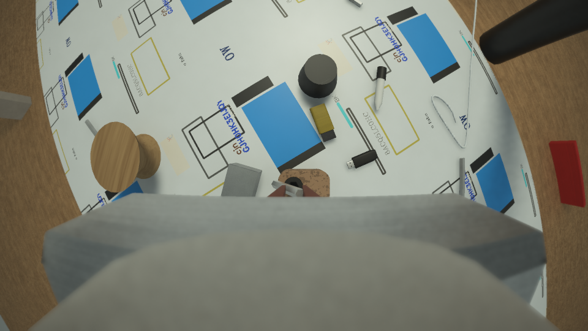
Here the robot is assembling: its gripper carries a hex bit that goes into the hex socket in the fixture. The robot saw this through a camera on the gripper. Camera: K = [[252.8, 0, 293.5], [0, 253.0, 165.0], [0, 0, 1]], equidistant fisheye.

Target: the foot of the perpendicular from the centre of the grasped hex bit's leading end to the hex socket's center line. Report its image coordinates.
(293,187)
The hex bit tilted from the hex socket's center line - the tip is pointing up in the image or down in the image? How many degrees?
down, 0.2 deg
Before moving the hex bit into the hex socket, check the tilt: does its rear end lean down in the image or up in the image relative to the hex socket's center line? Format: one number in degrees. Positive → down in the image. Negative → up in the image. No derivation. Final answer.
-0.2
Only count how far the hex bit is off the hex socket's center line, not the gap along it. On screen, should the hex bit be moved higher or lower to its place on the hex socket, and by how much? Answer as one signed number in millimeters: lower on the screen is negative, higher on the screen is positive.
-2.8 mm
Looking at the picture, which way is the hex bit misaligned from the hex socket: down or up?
Up
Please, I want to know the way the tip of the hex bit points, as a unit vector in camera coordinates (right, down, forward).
[-0.34, -0.04, 0.94]
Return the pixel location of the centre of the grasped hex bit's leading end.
(275,184)
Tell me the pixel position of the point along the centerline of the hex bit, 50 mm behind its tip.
(293,191)
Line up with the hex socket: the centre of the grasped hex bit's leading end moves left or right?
right
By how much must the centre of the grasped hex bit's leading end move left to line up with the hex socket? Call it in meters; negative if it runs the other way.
-0.0165
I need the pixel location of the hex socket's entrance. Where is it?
(293,186)
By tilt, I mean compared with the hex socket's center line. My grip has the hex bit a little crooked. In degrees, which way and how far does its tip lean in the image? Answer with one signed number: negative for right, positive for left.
19.8°
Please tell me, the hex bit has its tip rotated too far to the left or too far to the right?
Too far to the left.
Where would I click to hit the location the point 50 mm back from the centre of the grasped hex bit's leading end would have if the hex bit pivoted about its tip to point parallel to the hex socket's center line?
(270,192)
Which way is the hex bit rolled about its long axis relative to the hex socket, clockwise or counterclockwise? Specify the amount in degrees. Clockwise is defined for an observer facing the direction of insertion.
Unclear from this view: probably between 10.0 deg clockwise and 19.0 deg counterclockwise. I'd look again from closer, or from another side.
